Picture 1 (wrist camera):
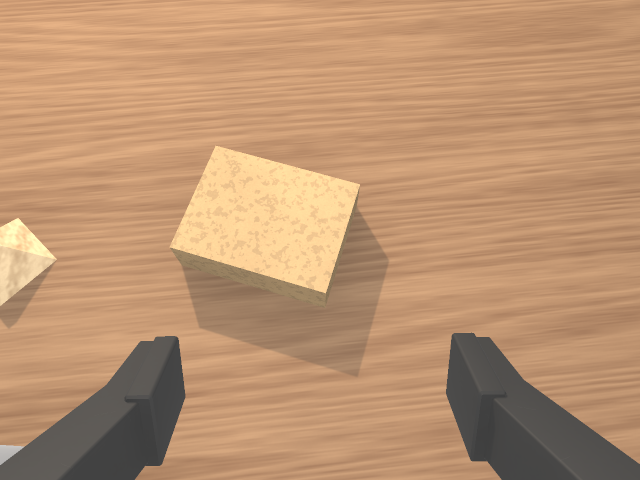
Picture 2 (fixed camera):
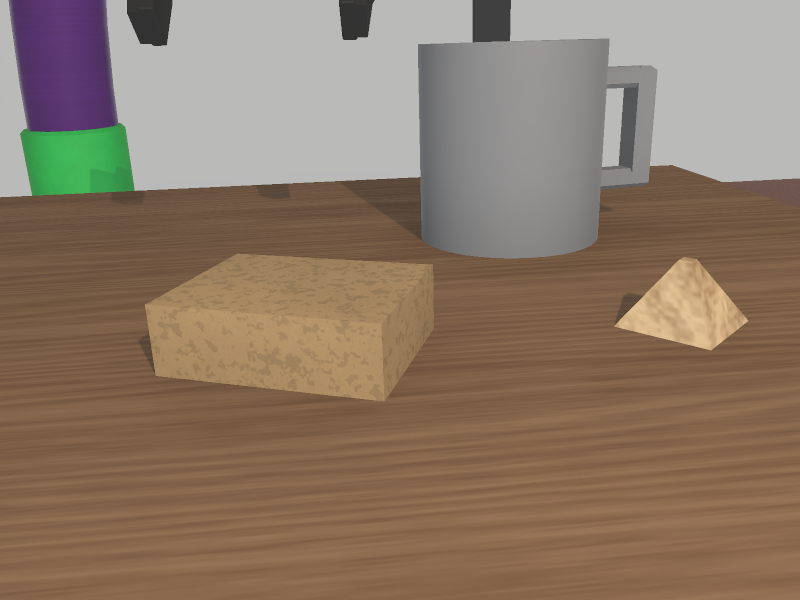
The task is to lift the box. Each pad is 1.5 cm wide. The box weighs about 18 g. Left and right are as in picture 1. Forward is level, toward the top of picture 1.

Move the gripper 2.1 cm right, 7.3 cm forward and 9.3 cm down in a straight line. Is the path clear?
No.
